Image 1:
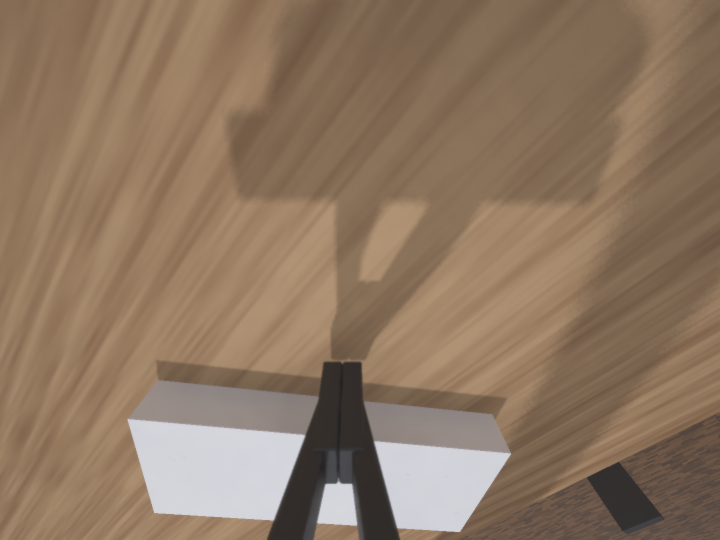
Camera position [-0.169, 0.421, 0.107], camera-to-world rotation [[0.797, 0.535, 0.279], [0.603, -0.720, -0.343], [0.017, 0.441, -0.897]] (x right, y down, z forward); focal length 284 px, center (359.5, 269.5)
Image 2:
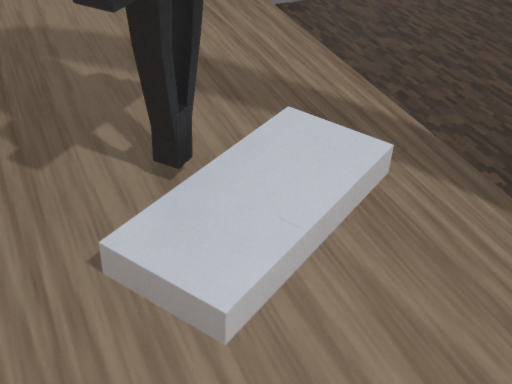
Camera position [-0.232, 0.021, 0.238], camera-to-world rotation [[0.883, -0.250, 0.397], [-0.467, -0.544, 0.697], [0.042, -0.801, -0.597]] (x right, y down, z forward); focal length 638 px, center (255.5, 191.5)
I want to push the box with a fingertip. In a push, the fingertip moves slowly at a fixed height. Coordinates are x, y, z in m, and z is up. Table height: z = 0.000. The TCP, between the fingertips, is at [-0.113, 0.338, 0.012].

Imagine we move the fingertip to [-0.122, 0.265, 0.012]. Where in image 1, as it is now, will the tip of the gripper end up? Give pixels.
[249, 450]

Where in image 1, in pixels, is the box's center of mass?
[323, 463]

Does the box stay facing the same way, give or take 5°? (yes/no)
no

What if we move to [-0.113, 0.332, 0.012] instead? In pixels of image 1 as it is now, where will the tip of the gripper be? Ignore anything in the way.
[335, 384]

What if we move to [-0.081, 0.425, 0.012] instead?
[544, 277]

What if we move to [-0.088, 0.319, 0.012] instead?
[361, 421]

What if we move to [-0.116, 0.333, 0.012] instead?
[332, 380]
